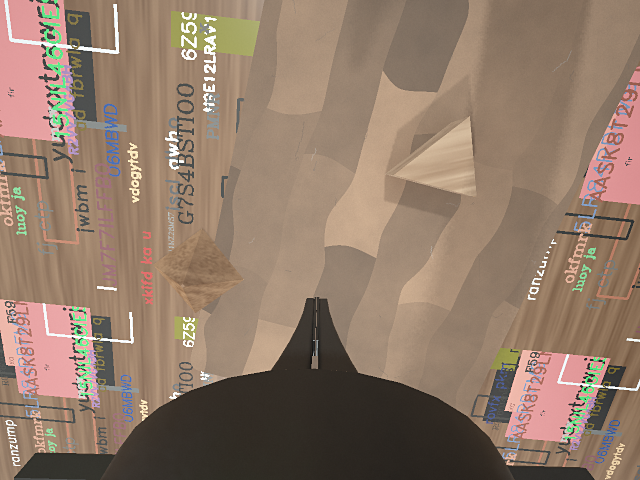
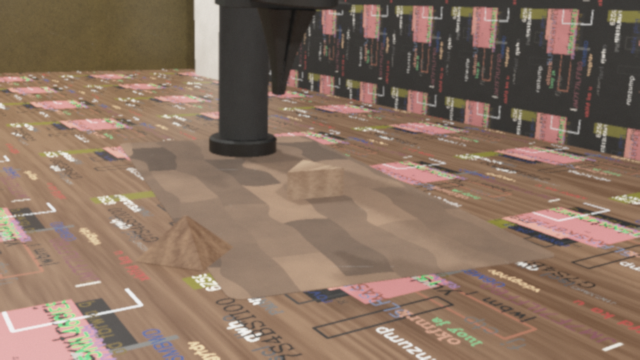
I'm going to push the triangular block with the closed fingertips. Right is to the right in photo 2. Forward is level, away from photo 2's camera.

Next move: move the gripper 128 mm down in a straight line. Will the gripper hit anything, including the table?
Yes.
